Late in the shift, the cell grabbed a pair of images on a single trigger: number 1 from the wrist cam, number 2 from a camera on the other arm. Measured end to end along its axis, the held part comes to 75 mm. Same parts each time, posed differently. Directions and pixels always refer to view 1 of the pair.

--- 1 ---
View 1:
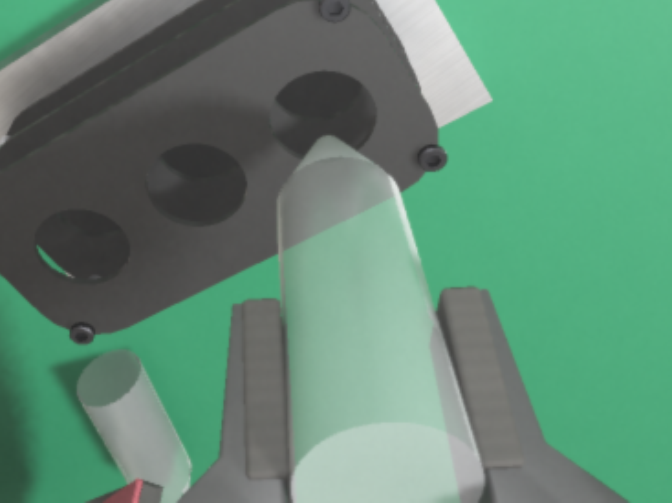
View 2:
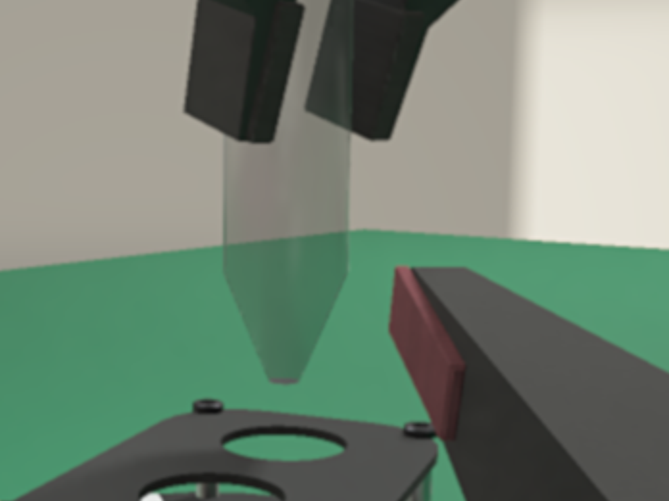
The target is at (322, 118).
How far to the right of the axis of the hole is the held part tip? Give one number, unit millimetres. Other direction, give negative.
0
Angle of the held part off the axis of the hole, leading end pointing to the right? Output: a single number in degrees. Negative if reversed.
0

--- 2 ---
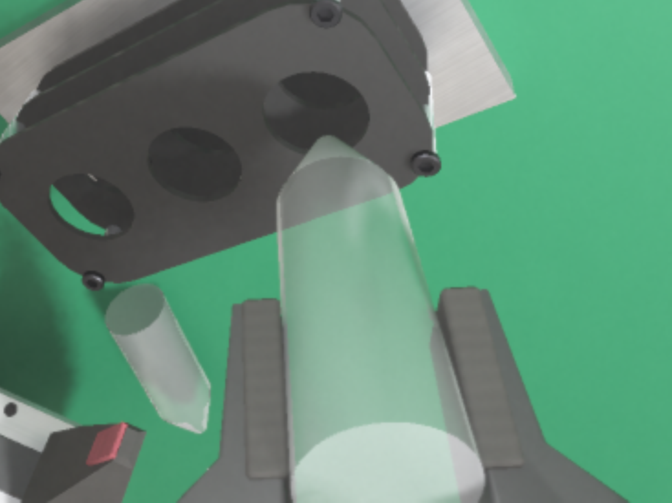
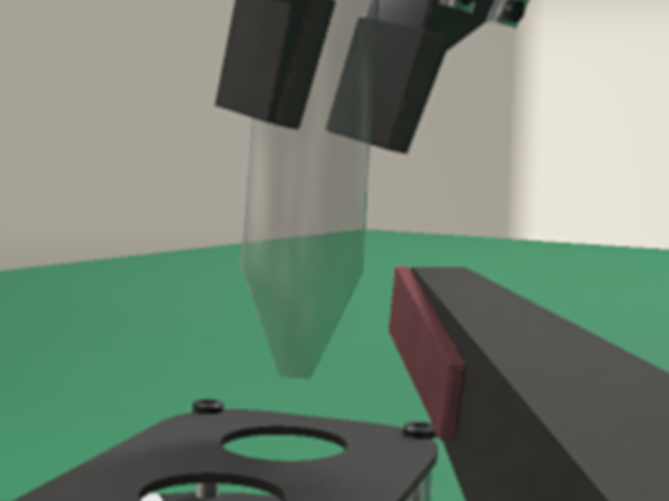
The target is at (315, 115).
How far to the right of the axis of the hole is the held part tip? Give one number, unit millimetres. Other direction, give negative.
4
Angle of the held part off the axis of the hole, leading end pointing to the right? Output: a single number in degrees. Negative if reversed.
-9

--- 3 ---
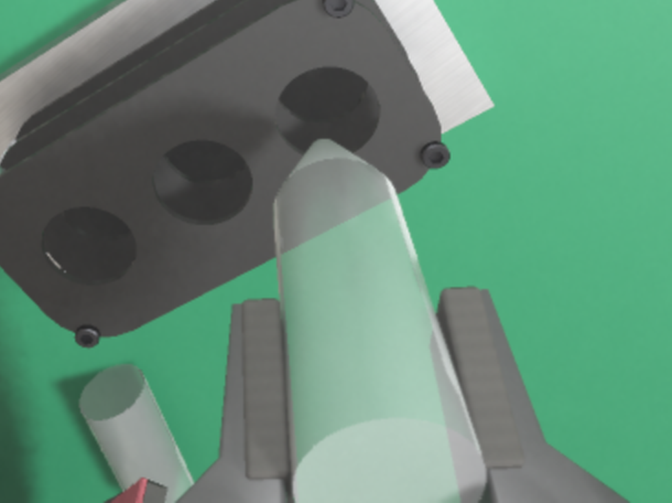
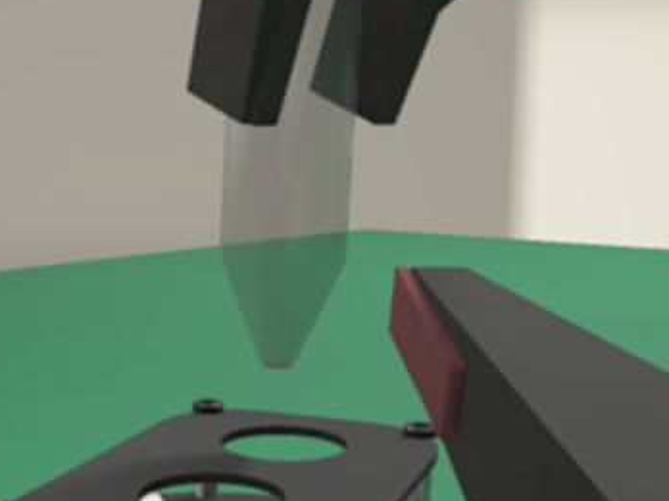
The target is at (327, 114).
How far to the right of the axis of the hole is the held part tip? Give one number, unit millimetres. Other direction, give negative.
-2
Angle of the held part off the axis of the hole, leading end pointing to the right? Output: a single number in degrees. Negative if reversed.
-1

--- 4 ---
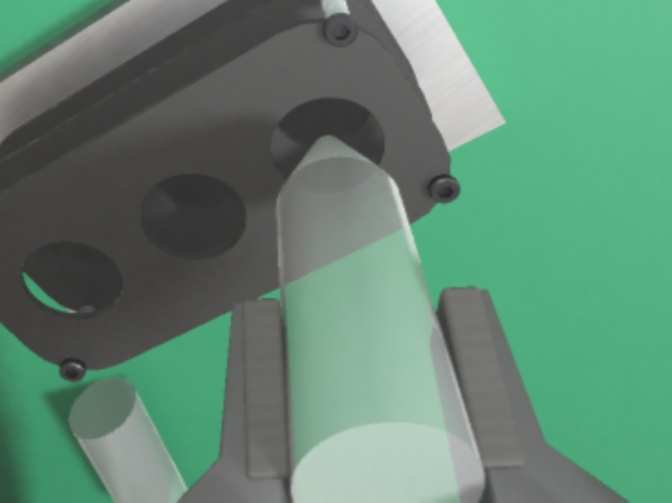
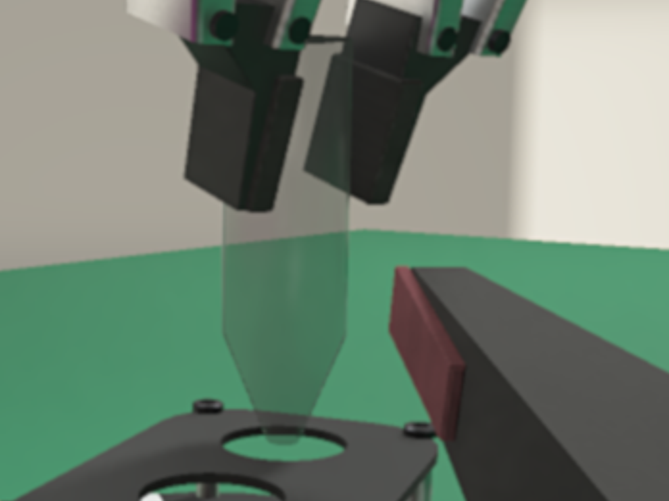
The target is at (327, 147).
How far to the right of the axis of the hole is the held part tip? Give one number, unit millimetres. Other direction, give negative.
0
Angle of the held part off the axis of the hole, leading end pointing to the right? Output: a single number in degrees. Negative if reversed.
0

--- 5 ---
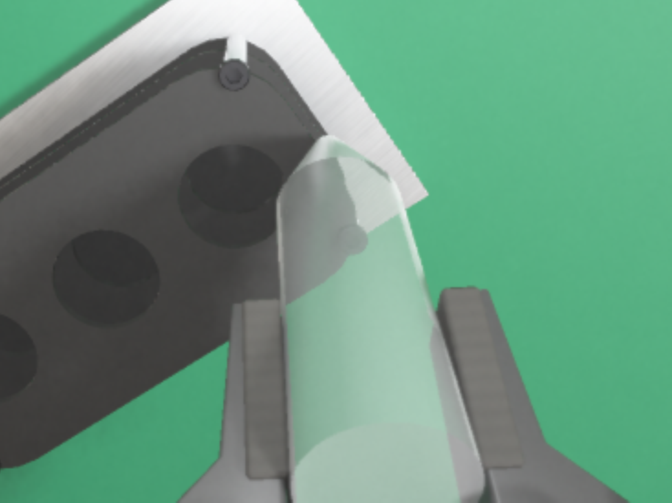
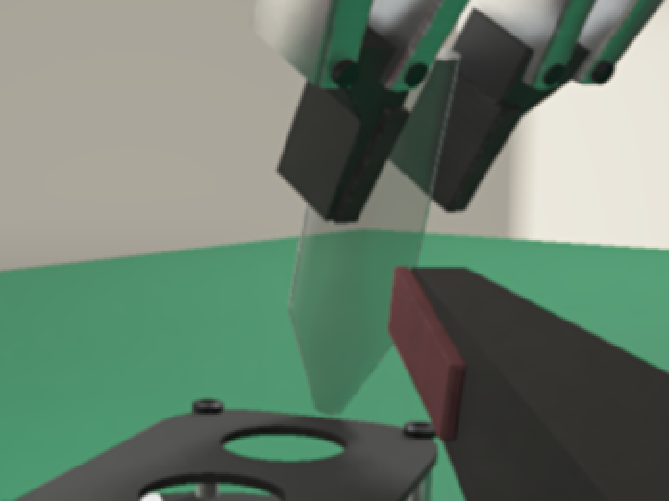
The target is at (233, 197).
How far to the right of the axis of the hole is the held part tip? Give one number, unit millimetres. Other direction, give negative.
21
